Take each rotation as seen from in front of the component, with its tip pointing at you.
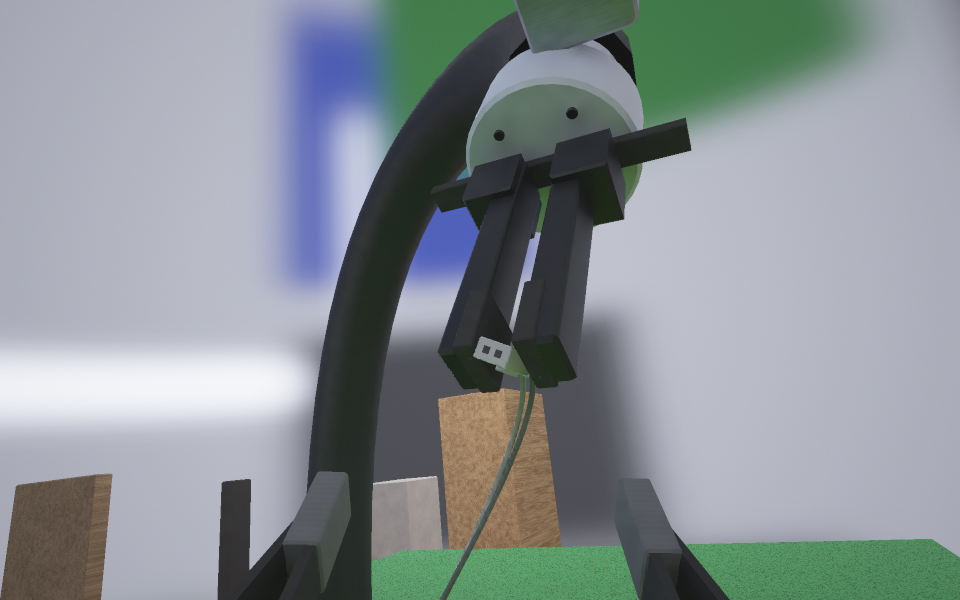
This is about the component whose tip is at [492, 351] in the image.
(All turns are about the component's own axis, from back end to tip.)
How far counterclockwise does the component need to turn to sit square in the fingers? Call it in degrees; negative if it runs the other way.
24
